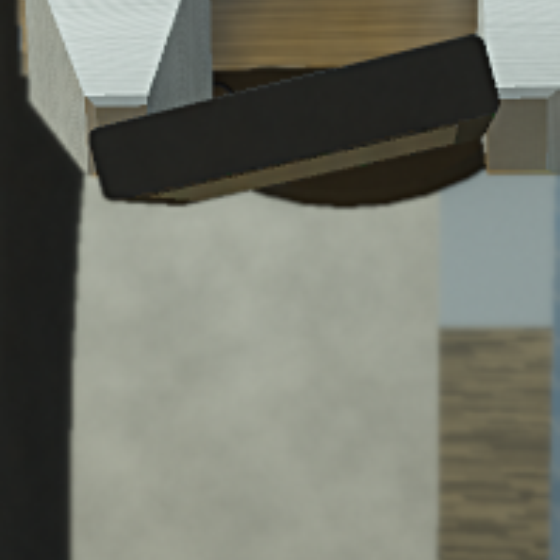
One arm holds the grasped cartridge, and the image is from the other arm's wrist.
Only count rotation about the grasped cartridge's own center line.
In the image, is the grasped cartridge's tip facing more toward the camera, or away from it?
toward
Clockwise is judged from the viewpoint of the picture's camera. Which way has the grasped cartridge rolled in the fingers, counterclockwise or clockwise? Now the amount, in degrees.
13.6° counterclockwise
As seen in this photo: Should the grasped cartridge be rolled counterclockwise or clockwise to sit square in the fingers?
clockwise
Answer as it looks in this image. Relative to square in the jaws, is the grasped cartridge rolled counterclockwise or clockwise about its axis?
counterclockwise
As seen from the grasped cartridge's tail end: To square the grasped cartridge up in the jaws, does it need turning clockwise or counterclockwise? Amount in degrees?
13.6° counterclockwise
